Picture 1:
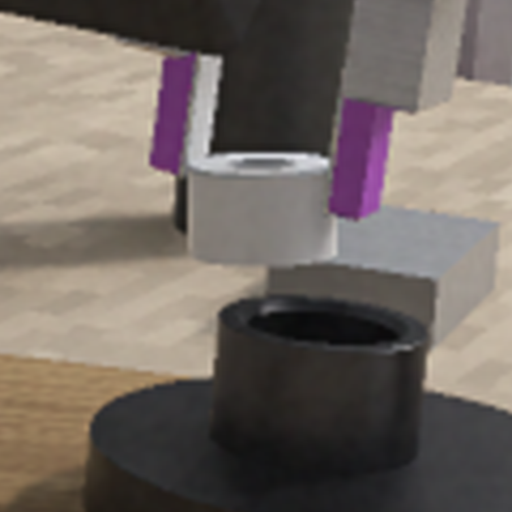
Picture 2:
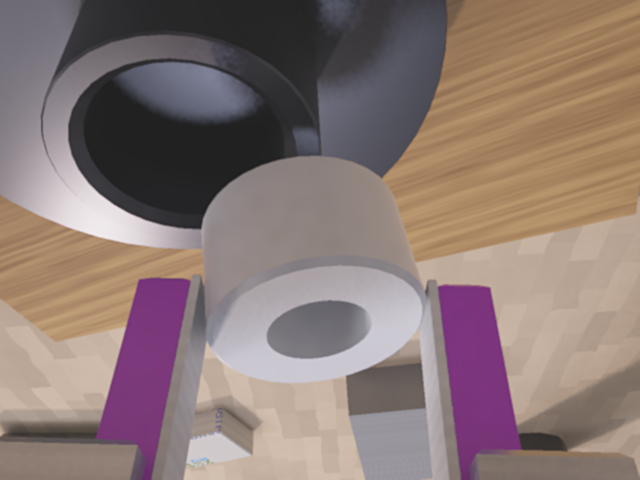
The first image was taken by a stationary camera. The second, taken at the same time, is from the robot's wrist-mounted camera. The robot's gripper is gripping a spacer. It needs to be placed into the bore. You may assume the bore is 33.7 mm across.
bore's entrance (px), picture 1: (323, 321)
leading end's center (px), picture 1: (263, 253)
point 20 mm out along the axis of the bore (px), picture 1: (331, 231)
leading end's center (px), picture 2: (301, 230)
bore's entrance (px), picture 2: (185, 155)
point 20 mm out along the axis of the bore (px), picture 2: (171, 246)
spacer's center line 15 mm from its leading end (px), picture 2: (314, 302)
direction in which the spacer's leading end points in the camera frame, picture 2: [-0.15, -0.75, 0.64]
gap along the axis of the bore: 10 mm
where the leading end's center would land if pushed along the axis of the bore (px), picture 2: (300, 186)
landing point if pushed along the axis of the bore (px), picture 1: (259, 298)
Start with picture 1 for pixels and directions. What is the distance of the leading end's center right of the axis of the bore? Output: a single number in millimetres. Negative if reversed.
-14
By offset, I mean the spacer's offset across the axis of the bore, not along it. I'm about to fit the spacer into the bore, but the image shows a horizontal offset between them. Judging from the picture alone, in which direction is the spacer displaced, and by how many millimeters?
Left, 14 mm.
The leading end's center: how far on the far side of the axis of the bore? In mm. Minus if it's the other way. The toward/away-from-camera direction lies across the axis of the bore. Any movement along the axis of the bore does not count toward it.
15
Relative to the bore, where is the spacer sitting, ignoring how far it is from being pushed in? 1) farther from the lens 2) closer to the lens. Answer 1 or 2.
1
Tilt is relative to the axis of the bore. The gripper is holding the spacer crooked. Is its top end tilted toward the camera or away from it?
away
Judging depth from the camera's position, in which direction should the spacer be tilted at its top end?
Toward the camera's position
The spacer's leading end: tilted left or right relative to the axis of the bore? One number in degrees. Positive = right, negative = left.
6
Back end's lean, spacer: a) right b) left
b
